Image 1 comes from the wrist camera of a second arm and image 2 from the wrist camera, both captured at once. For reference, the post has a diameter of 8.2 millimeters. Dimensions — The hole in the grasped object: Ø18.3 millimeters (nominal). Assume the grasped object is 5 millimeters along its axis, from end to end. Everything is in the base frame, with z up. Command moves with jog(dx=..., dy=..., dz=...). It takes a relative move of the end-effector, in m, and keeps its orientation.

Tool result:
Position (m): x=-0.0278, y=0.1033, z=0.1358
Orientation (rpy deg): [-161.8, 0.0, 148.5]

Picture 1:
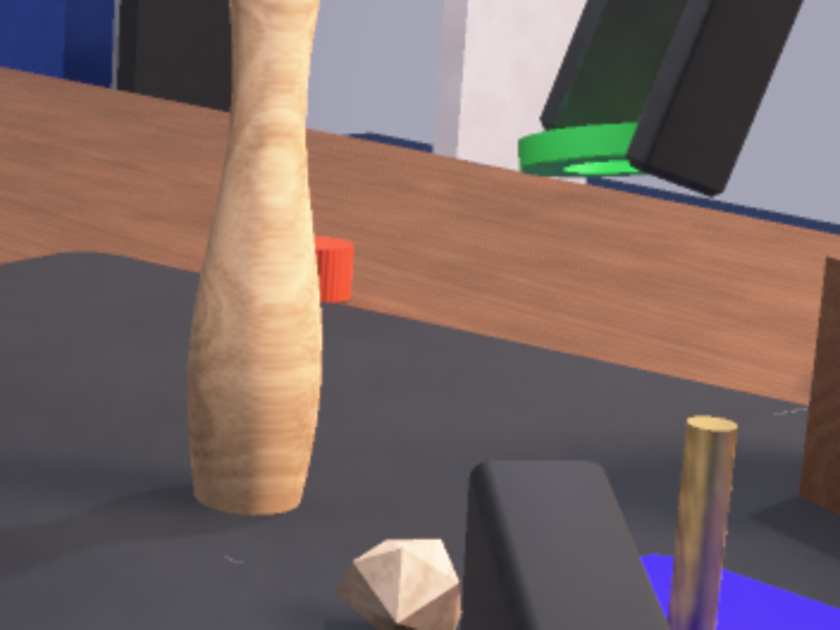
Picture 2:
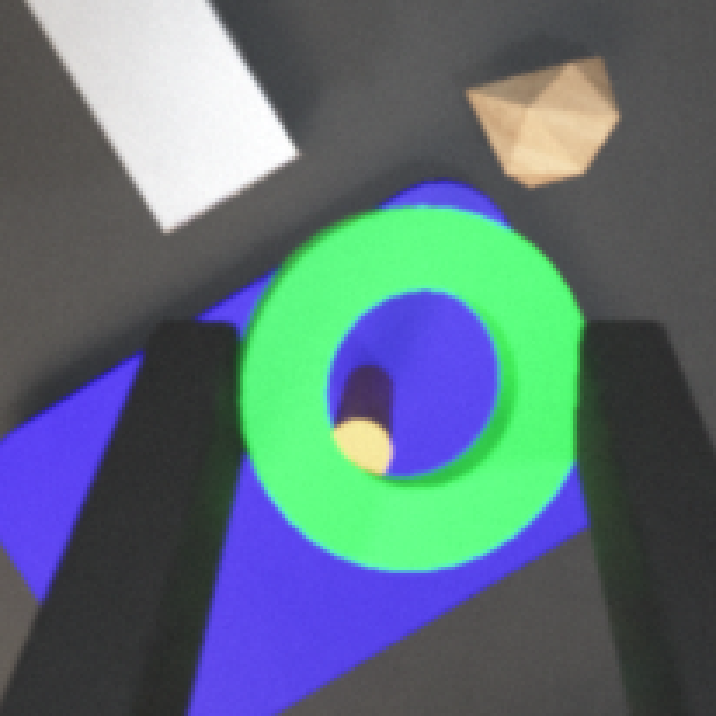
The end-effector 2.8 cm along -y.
jog(dx=0.0000, dy=-0.0280, dz=0.0000)
